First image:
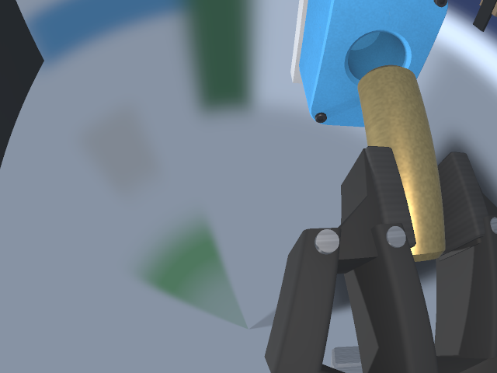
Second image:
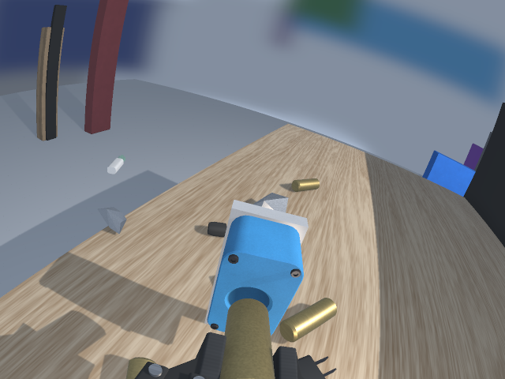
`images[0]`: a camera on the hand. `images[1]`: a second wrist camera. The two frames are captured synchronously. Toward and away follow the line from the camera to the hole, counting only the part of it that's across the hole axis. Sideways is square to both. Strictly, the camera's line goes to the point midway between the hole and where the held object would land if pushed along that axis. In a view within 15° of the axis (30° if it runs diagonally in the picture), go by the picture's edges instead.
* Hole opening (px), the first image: [379, 61]
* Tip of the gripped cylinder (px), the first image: [385, 79]
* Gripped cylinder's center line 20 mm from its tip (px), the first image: [398, 132]
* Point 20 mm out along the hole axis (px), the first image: [400, 97]
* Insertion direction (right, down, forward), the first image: [0.00, -0.86, 0.51]
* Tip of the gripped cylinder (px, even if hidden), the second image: [248, 313]
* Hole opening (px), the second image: [248, 303]
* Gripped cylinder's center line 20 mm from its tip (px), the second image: [247, 336]
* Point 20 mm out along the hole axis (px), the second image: [245, 332]
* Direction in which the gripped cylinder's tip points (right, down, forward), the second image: [0.00, -0.13, 0.99]
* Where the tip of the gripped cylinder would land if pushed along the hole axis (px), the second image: [249, 301]
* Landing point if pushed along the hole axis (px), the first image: [377, 65]
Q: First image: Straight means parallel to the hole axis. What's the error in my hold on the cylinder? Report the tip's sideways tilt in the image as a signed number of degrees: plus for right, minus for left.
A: 13°
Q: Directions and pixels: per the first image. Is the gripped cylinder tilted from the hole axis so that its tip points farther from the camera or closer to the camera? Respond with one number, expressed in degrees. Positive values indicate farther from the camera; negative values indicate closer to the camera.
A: -14
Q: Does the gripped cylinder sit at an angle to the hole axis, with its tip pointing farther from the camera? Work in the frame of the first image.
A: No
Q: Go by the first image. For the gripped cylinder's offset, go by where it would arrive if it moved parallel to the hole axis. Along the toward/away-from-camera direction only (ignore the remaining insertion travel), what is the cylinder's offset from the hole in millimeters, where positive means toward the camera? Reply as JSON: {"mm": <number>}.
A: {"mm": -1}
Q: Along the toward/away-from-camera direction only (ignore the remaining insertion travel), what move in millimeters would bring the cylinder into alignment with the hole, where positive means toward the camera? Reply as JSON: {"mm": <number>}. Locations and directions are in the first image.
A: {"mm": 1}
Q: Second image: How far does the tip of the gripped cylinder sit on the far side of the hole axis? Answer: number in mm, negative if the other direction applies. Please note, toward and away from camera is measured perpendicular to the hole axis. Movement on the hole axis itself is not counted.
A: -2
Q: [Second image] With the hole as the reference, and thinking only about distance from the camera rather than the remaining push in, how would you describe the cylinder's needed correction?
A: Further from the camera
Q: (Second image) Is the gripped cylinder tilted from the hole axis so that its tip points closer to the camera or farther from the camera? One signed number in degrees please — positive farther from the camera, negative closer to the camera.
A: 19
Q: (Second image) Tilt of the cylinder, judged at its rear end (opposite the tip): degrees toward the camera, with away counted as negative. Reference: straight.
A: 19°
